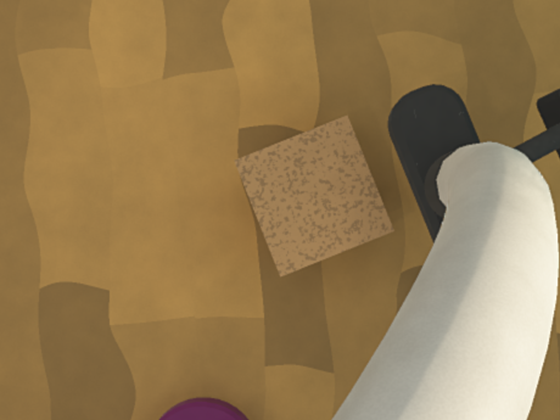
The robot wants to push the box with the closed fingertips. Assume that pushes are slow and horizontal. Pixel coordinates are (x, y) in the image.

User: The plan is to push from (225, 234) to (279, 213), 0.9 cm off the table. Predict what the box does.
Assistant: It slides along with almost no turn.
